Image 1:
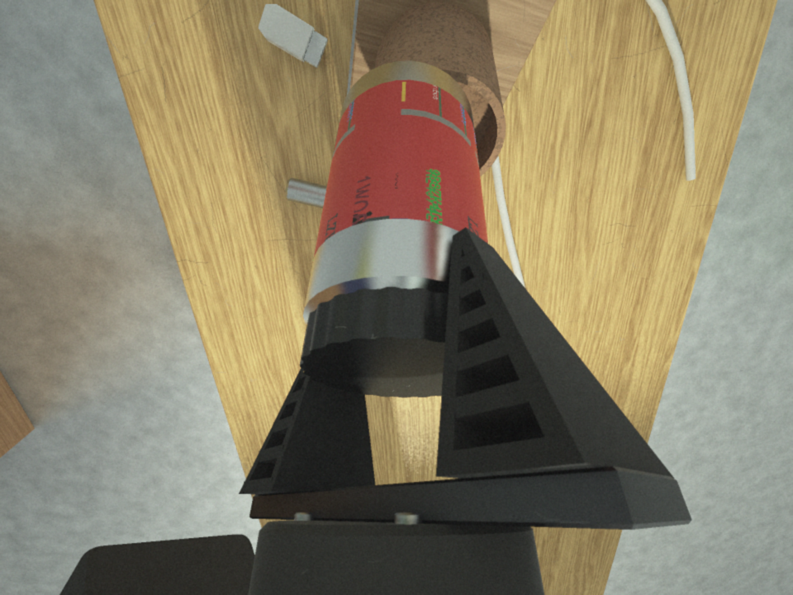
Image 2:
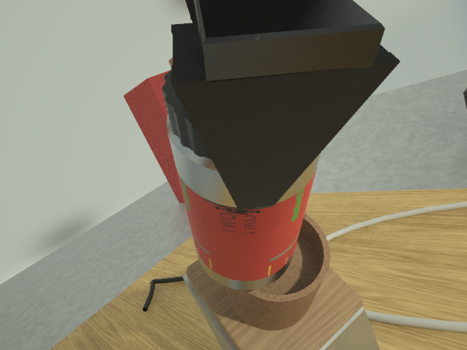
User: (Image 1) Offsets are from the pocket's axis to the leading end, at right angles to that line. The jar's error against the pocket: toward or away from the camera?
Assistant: Toward
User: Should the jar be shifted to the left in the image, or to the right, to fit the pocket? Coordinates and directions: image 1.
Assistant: It should be shifted to the right.
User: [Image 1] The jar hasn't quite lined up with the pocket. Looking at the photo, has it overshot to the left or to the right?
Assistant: It has overshot to the left.
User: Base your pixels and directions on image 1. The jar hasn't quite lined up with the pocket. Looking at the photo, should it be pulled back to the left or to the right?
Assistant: It should be pulled back to the right.
